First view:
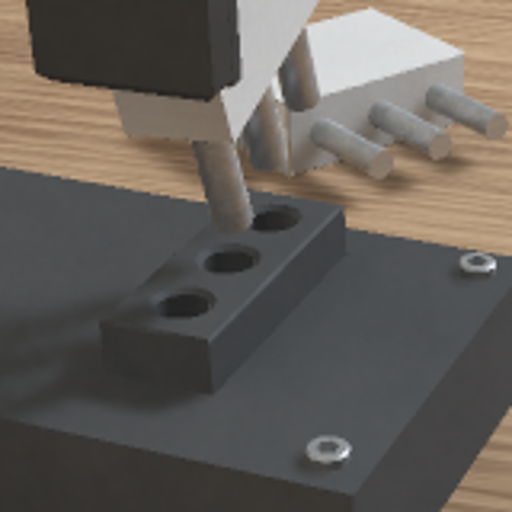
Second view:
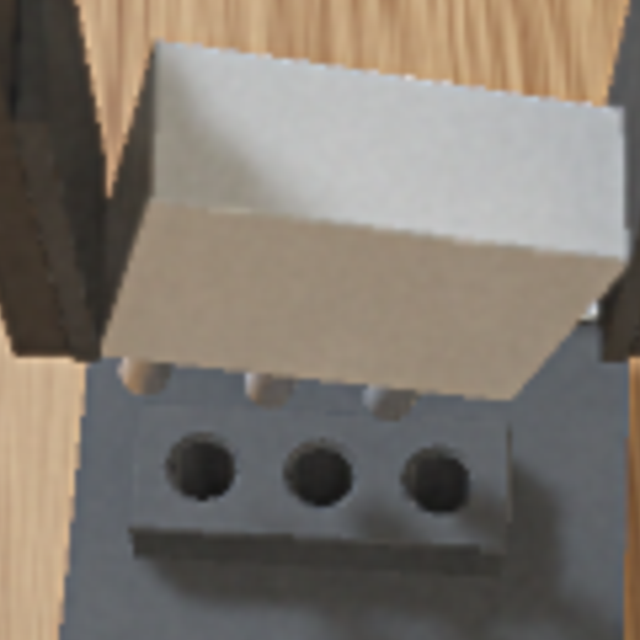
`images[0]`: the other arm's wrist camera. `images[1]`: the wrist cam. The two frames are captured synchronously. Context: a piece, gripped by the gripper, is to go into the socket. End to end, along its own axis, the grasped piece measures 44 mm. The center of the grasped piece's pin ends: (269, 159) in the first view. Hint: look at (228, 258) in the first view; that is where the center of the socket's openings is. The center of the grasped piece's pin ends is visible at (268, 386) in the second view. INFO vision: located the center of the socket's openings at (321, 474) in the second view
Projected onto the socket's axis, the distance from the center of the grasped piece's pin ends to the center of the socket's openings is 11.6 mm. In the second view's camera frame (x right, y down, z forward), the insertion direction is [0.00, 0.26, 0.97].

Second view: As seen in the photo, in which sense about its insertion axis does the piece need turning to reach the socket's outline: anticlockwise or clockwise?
clockwise
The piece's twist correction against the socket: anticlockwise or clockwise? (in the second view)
The twist correction is clockwise.
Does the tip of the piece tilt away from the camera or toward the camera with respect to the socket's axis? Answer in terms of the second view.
away
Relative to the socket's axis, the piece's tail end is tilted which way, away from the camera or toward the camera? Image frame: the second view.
toward
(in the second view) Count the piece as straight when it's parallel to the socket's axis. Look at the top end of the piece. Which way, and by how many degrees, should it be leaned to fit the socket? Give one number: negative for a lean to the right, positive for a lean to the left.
+14°
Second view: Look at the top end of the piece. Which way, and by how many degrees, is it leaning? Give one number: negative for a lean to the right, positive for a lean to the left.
-14°
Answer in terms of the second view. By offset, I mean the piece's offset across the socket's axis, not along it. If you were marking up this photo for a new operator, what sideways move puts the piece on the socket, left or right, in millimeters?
Right, 5.0 mm
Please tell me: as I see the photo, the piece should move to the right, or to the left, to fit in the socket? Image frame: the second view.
To the right
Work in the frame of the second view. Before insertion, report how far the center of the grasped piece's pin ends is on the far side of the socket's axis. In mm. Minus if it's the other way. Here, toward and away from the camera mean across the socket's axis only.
4.1
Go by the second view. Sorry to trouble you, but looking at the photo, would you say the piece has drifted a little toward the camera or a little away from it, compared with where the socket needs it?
away
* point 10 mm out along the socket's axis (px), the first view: (223, 184)
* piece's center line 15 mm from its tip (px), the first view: (243, 55)
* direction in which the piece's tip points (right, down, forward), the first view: [0.11, 0.70, 0.70]
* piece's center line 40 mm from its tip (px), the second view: (382, 179)
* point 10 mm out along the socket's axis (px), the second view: (321, 431)
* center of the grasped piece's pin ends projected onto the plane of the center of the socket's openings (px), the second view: (271, 438)
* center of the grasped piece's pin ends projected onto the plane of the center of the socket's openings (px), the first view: (274, 244)
